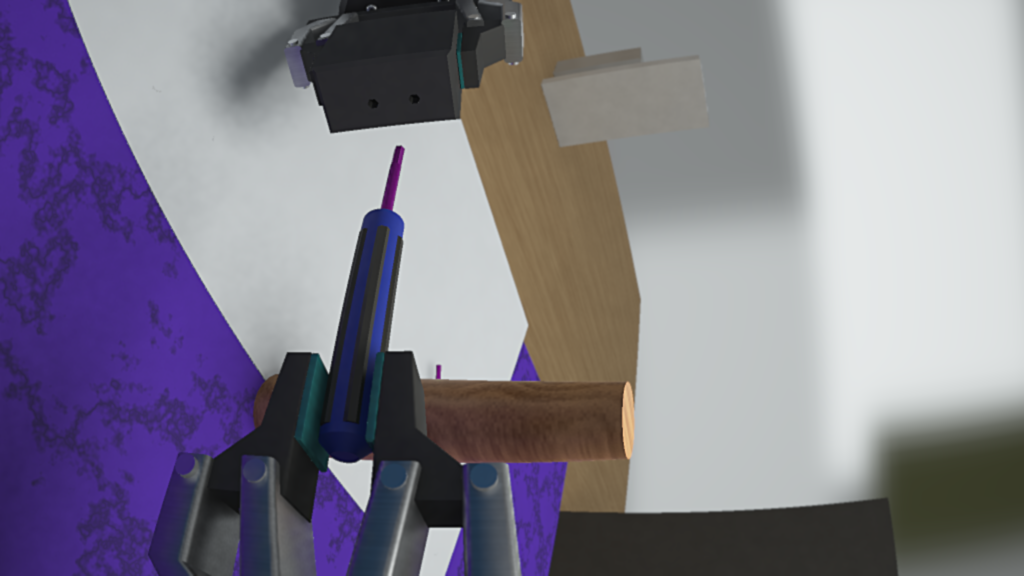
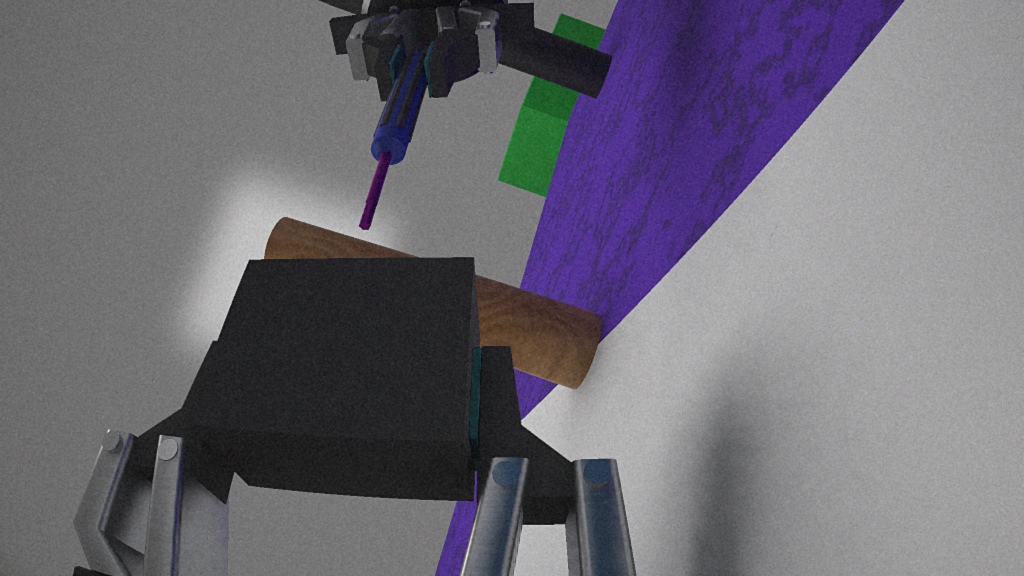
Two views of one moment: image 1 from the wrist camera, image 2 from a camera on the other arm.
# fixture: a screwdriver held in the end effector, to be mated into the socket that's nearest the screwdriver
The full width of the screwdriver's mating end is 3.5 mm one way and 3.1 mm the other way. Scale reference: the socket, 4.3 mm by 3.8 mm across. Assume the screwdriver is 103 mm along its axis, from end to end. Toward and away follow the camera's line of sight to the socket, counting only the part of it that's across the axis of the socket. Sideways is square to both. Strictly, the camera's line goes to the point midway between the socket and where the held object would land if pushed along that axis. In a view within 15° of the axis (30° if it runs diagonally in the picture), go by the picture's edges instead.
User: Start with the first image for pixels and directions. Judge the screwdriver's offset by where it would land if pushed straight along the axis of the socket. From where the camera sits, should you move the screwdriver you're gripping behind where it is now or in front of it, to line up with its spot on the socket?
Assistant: In front
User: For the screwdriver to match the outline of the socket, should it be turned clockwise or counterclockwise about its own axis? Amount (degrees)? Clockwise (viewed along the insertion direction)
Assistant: counterclockwise, 1 deg
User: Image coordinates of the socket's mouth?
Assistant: [414, 99]
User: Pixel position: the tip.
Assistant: [399, 148]
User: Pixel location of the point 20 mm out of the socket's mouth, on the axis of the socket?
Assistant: [408, 128]
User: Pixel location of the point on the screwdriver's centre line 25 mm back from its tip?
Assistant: [388, 198]
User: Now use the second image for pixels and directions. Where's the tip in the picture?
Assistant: [364, 226]
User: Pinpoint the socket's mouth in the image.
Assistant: [332, 305]
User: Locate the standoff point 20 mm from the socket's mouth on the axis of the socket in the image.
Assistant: [348, 245]
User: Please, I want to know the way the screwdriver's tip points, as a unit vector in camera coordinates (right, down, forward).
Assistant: [-0.02, 0.75, -0.66]
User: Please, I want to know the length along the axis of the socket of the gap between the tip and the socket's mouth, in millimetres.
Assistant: 29.3 mm
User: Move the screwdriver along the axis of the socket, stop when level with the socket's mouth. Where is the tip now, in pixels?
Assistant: [342, 309]
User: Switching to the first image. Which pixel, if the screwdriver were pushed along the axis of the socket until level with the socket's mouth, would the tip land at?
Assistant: [408, 103]
